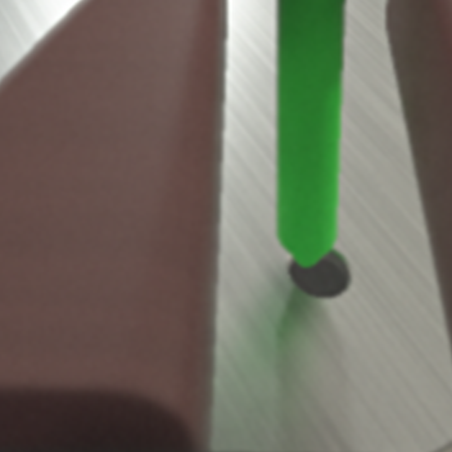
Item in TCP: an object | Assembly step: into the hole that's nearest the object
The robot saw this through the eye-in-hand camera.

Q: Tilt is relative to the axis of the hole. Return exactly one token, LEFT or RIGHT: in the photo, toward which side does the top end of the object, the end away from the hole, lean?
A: LEFT

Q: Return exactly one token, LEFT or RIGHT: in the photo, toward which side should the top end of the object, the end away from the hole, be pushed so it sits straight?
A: RIGHT

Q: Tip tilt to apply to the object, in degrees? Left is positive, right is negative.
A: +8°

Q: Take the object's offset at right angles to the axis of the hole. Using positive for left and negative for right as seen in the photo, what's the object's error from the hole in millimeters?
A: +1.8 mm
